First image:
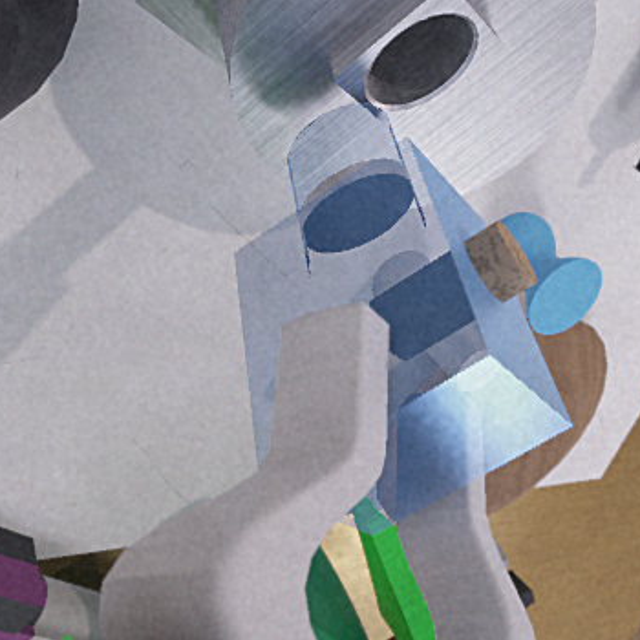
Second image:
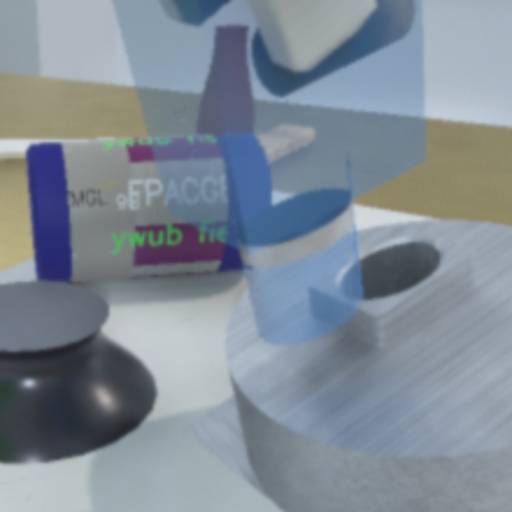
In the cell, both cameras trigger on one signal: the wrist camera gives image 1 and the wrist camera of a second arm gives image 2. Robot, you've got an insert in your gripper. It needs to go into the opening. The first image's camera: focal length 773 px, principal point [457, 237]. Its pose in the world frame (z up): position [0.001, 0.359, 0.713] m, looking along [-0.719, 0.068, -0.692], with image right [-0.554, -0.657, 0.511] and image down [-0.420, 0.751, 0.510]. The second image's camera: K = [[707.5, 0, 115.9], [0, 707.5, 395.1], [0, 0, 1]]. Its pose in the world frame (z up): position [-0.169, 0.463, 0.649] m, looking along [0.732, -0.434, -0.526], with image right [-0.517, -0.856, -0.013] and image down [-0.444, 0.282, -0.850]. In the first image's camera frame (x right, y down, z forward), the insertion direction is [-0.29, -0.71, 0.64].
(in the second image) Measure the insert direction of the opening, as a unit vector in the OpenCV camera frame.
[0.27, 0.73, 0.63]
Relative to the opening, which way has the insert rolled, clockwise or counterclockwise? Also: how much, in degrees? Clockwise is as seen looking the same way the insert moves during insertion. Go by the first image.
clockwise, 5°
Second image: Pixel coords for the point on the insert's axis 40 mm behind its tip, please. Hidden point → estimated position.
[278, 105]
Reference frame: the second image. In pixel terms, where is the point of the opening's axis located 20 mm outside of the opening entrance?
[387, 173]
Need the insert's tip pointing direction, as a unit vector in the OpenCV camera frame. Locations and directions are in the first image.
[-0.27, -0.69, 0.67]
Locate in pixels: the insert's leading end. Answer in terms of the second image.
[310, 316]
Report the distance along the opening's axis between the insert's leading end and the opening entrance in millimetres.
1.2 mm
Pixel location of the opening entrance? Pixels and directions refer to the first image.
[421, 64]
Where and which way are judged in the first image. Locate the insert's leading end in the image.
[337, 140]
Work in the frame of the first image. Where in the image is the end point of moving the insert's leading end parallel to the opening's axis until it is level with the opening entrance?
[336, 136]
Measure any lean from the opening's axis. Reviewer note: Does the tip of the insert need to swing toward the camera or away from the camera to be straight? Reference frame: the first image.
The tip needs to swing 2° toward the camera.
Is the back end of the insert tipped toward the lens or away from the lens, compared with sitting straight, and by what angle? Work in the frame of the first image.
Toward the lens, 2°
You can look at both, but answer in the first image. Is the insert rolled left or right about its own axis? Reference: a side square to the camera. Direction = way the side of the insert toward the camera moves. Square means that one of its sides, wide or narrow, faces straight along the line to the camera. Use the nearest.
left
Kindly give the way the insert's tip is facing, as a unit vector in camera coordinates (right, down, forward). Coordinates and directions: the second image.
[0.29, 0.75, 0.60]
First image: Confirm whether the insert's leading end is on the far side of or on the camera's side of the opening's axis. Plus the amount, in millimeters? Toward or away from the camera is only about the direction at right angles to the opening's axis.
far side, 8.8 mm
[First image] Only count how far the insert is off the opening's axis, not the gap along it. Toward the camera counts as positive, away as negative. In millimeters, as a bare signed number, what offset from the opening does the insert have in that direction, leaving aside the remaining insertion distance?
-8.8
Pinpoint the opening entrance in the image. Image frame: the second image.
[389, 267]
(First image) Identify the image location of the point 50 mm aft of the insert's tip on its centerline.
[394, 348]
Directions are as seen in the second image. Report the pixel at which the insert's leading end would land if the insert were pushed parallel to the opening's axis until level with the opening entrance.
[310, 321]
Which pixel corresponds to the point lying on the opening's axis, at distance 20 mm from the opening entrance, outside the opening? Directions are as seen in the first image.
[453, 132]
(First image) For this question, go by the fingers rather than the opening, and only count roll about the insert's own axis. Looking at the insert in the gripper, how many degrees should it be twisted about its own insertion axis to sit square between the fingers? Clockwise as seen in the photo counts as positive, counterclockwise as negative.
6°
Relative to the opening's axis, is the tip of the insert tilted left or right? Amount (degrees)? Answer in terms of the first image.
right, 1°
